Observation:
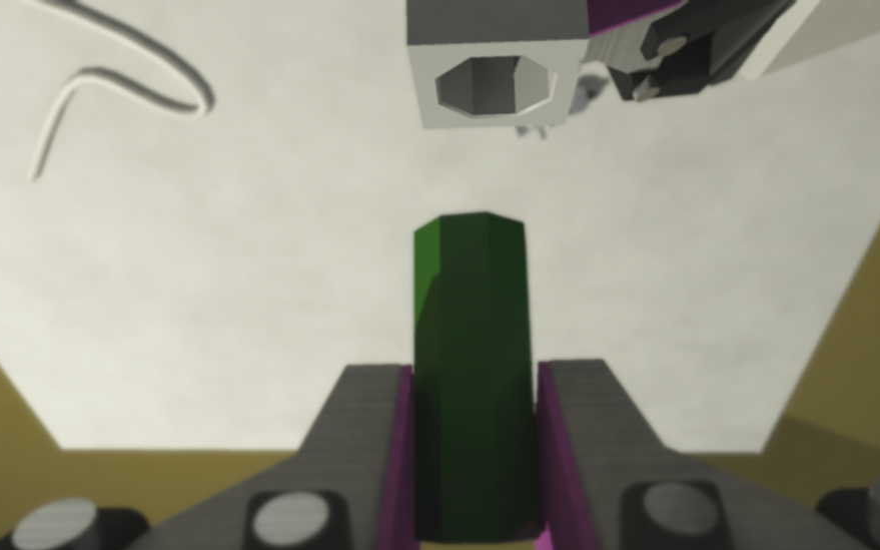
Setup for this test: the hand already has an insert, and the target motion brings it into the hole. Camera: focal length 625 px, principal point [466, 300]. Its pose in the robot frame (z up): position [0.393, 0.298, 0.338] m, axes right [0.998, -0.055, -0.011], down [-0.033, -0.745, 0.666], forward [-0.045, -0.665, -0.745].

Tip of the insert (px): [471, 233]
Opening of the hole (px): [495, 90]
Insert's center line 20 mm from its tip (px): [475, 407]
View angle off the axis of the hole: 60.6 deg
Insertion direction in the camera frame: [-0.02, -0.98, 0.19]
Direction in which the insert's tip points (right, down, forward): [-0.02, -0.96, 0.27]
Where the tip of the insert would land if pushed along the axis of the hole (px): [467, 73]
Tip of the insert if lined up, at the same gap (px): [501, 242]
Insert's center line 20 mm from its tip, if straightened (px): [476, 408]

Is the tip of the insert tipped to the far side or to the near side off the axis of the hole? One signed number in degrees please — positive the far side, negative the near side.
+4.9

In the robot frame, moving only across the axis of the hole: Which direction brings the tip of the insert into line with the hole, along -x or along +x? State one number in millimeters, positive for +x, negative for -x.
+3.4

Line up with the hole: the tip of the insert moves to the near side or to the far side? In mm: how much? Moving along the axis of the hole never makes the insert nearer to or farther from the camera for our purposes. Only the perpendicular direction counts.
4.2 mm to the far side

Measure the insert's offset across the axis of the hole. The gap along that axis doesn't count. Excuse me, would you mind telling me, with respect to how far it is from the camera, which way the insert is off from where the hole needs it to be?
Too near the camera

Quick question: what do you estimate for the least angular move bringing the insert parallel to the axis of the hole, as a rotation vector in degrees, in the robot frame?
[5, 0, 0]

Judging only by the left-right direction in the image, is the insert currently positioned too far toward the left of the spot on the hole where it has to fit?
Yes

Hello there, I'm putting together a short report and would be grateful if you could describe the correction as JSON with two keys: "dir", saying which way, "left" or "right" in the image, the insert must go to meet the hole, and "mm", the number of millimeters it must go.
{"dir": "right", "mm": 3.5}

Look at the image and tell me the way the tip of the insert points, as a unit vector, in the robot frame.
[0.00, 0.54, -0.84]
